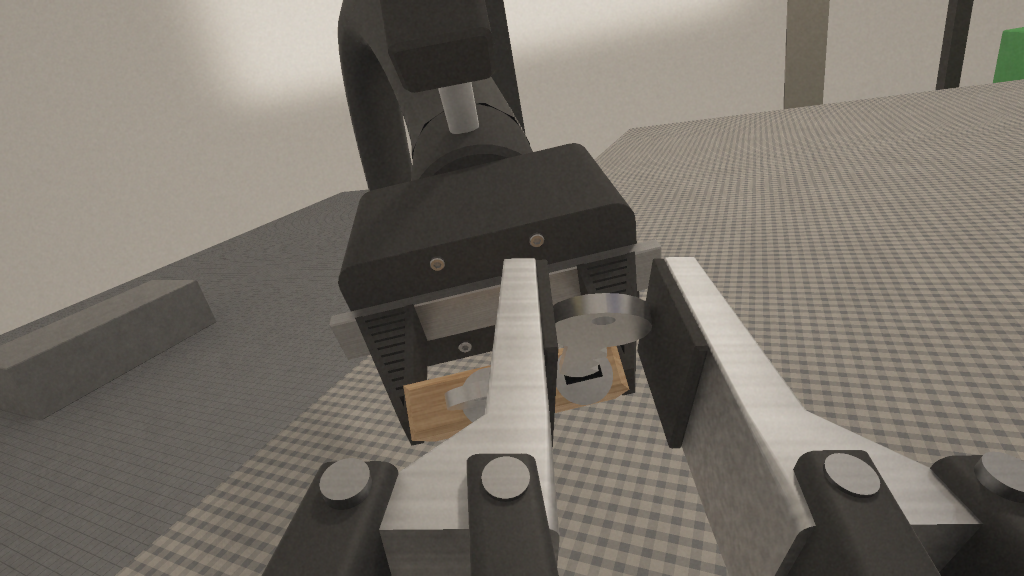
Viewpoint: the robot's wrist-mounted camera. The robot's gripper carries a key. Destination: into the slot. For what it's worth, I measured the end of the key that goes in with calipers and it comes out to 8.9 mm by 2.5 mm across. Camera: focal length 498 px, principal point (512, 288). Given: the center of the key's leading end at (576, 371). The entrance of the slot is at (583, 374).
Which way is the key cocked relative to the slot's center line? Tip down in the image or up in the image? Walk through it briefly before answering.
Tip at (576, 371)
30 mm back along its center line: (595, 329)
If it were straight, that would be at (585, 349)
The difference has a component of 20.4 px up in the image
At about 5.34 px/mm, that's 20.4 / 5.34 = 3.8 mm
Its rear end leans asin(3.8 / 30) = 7° that way, so its tip points down in the image
Answer: Down

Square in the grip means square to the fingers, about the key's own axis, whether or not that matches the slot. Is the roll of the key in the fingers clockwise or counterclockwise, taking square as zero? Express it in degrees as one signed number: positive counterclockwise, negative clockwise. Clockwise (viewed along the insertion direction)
0

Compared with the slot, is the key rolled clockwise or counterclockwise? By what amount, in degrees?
Clockwise, 12 degrees

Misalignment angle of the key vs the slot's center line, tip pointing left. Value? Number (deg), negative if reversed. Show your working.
Tip at (576, 371)
30 mm back along its center line: (595, 329)
If it were straight, that would be at (585, 349)
The difference has a component of 10.5 px right
At about 5.46 px/mm, that's 10.5 / 5.46 = 1.9 mm
Its rear end leans asin(1.9 / 30) = 4° that way, so its tip points left
Answer: 4
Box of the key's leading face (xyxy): [571, 366, 582, 376]
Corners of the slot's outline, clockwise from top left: (563, 373), (599, 364), (603, 376), (566, 385)
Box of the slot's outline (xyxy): [563, 364, 603, 385]
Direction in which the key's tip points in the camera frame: [0.01, 0.42, 0.91]
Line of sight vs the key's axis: 17 degrees

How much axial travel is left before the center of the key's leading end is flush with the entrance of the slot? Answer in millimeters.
Can't tell exactly from nearly end-on: probably 2 to 16 mm. A look from the side would settle it.
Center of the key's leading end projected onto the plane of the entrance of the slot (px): (575, 375)
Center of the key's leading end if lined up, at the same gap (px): (584, 371)
